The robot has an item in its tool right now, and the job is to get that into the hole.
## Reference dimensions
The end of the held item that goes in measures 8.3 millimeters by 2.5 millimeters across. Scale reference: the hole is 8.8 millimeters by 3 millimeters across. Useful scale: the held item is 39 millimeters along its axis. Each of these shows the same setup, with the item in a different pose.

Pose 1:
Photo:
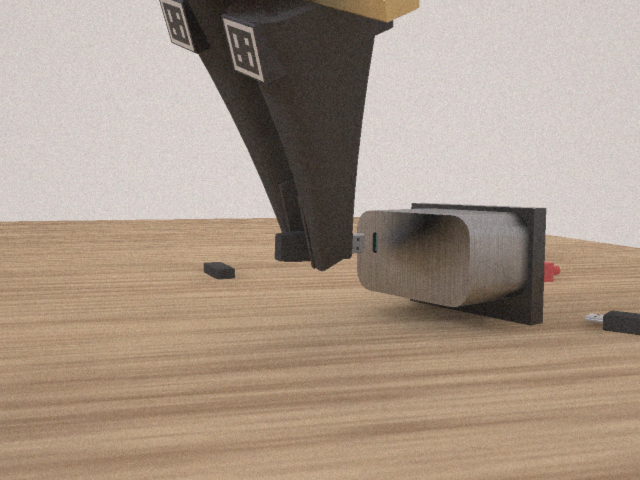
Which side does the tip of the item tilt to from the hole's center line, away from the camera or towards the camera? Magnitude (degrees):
7° towards
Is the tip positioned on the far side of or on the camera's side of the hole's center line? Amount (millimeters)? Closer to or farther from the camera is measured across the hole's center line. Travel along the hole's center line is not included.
0 mm
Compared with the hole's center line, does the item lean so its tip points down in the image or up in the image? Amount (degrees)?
1° down
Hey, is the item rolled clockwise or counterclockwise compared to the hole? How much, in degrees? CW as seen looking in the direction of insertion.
4° clockwise
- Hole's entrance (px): (374, 242)

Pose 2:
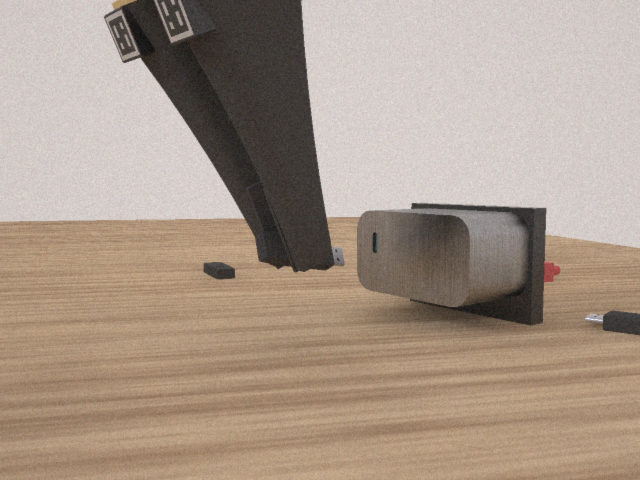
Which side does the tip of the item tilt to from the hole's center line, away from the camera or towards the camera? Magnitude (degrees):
2° away
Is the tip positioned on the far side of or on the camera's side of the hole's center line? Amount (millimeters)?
1 mm to the far side
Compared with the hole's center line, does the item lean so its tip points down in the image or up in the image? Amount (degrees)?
10° down
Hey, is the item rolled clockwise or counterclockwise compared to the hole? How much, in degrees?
30° counterclockwise
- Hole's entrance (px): (374, 242)

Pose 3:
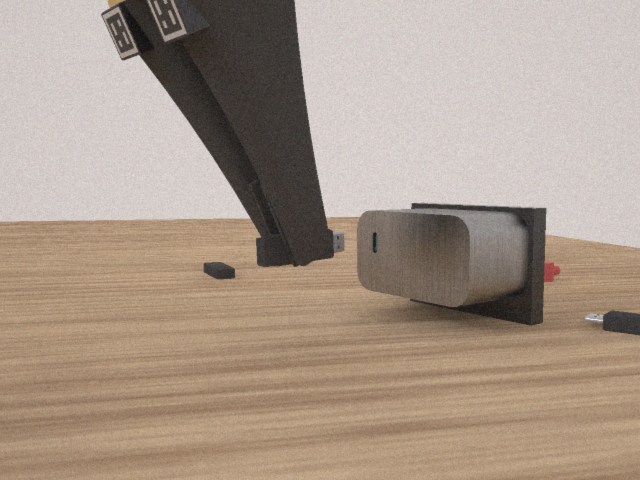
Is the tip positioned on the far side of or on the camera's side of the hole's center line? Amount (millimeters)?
1 mm to the camera's side
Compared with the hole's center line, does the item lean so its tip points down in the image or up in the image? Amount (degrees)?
3° up
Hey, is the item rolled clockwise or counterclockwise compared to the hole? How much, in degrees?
0°
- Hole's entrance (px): (374, 242)

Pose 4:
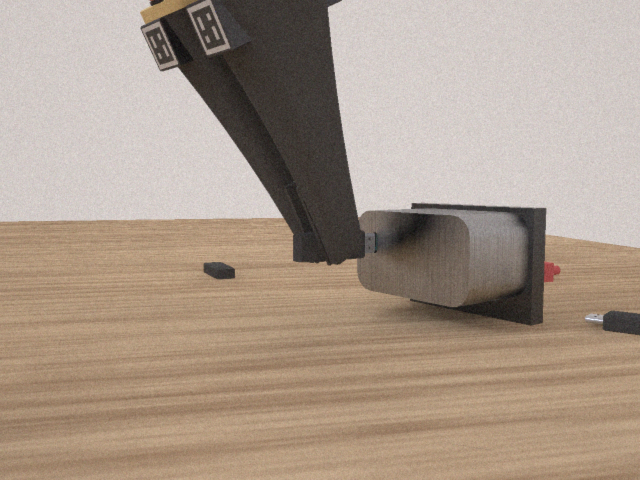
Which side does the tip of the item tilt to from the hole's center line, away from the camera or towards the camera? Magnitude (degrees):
0°
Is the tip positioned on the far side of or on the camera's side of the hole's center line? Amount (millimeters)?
0 mm
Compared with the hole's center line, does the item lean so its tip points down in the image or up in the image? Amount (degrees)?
0°
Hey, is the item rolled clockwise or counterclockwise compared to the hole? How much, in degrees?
0°
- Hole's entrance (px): (374, 242)

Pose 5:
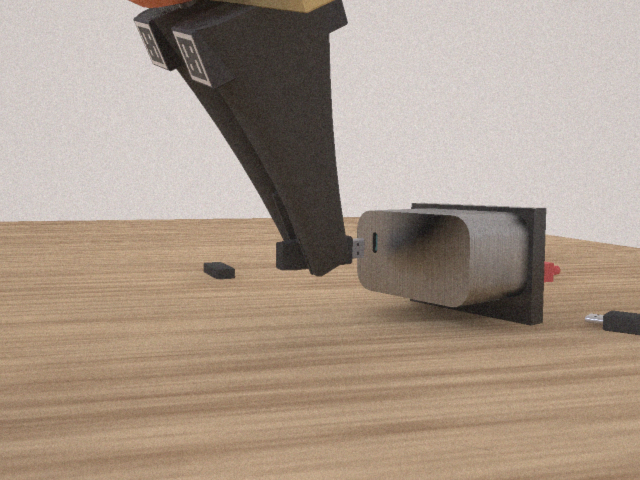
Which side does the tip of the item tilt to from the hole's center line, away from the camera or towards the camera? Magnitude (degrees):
6° towards
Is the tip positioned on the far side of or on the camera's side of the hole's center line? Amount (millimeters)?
0 mm
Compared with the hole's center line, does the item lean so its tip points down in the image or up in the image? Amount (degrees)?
1° up
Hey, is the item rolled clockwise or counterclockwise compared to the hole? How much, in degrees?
3° clockwise
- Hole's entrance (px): (374, 242)

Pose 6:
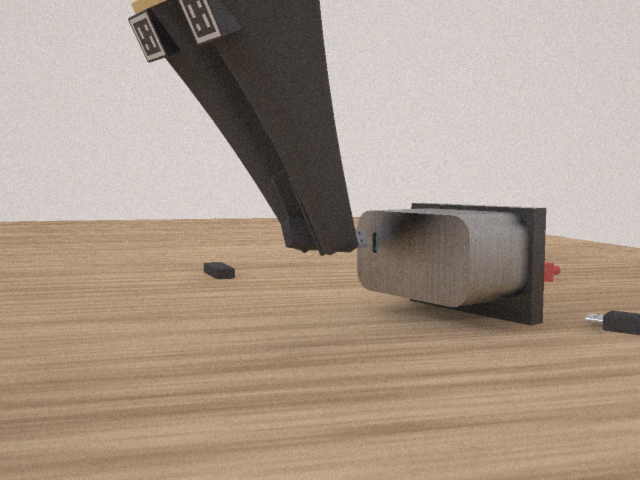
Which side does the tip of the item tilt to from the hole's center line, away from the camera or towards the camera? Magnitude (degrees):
1° towards
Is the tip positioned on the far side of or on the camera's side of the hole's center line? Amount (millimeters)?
3 mm to the far side
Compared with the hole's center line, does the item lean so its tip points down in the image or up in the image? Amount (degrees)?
6° down
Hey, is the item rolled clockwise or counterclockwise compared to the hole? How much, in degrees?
31° counterclockwise
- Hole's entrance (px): (374, 242)

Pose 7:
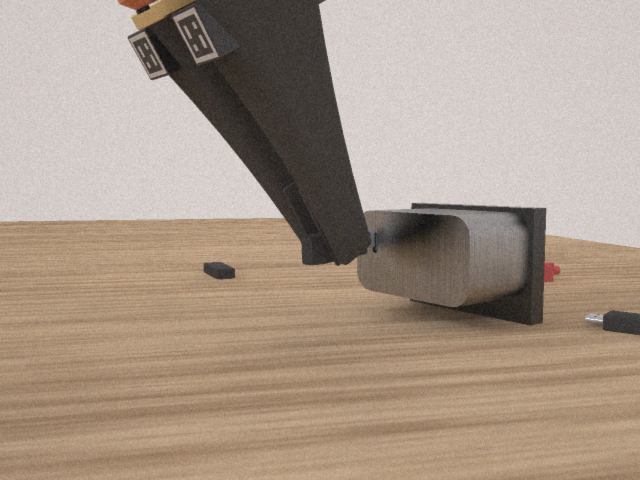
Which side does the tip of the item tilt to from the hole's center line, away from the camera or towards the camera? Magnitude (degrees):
9° away
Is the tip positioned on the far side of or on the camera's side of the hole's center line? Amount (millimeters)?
1 mm to the camera's side
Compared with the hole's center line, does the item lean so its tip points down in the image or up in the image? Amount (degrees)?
5° up
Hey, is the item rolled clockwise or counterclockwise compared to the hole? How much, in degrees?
0°
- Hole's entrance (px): (374, 242)

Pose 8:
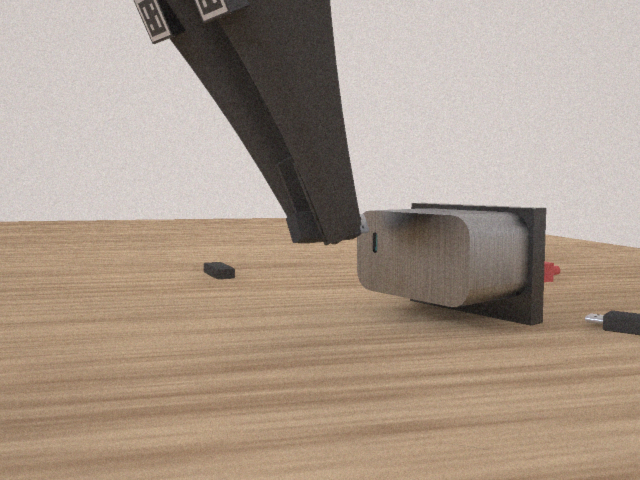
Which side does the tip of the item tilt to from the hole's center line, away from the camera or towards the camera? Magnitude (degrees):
6° away
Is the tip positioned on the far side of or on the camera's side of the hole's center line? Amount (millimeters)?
1 mm to the camera's side
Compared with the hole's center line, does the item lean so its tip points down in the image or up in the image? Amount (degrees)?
1° up
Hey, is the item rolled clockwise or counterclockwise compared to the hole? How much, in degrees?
25° counterclockwise
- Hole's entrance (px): (374, 242)
